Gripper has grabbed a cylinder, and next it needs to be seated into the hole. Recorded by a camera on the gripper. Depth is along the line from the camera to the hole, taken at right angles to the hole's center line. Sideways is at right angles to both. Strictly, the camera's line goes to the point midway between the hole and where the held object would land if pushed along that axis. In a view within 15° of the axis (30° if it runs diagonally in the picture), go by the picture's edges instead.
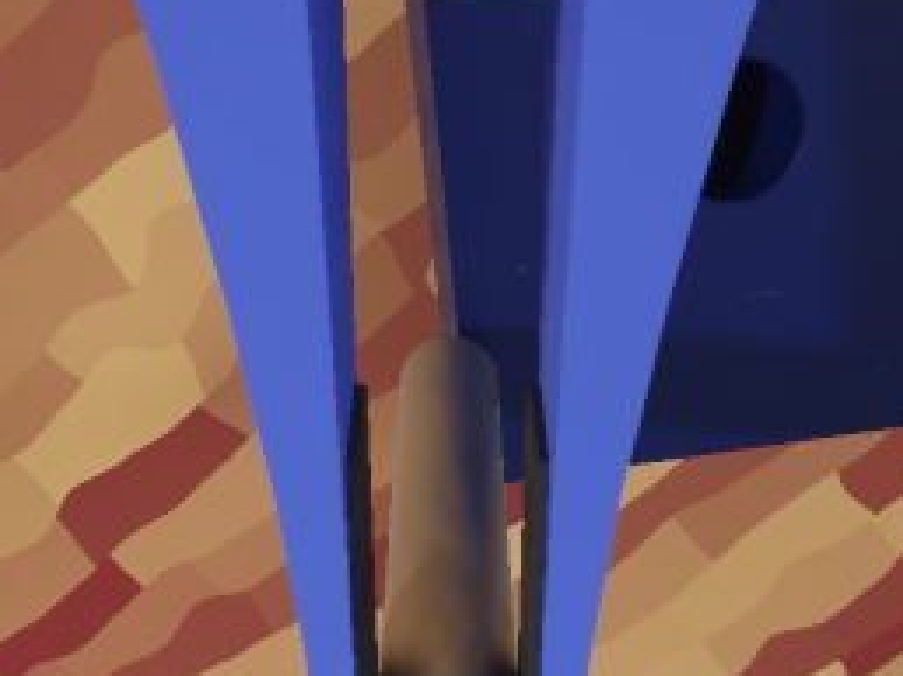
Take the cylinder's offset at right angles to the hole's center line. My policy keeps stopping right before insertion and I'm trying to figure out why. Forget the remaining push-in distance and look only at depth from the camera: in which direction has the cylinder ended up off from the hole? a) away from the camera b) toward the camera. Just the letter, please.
a

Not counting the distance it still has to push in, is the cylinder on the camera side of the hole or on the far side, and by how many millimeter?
On the far side, 4.9 mm.

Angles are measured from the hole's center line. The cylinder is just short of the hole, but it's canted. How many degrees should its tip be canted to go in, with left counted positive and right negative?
+5°

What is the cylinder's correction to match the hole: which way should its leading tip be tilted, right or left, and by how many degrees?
Left, 5 degrees
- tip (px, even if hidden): (449, 380)
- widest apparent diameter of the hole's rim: 148 px
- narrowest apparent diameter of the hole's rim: 125 px
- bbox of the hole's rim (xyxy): [672, 61, 803, 203]
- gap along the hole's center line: 2.6 mm
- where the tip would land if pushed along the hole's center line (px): (446, 371)
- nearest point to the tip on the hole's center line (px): (744, 140)
